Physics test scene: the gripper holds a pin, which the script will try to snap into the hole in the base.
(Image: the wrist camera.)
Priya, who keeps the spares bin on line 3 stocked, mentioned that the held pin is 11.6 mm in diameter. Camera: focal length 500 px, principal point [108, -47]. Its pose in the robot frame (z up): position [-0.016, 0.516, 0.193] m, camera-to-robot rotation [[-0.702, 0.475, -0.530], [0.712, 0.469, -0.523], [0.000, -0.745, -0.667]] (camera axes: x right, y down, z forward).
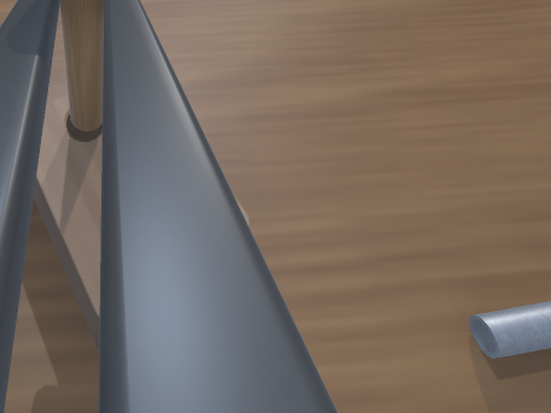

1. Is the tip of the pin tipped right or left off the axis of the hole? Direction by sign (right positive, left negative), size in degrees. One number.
0
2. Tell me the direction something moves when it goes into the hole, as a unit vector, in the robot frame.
[0.00, 0.00, -1.00]
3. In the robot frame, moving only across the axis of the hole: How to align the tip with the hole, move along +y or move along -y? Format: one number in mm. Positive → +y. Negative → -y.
-0.5
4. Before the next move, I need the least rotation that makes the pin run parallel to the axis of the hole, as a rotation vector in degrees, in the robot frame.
[0, 0, 0]
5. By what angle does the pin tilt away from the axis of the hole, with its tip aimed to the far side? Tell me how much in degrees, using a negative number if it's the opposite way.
0
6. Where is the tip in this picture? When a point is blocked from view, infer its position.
[87, 117]
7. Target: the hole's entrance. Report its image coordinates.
[85, 121]
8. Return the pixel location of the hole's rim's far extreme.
[84, 104]
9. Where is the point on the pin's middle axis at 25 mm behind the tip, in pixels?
[85, 74]
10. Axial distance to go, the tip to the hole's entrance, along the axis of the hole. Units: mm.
2.2 mm
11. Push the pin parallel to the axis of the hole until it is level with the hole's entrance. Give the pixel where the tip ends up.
[87, 120]
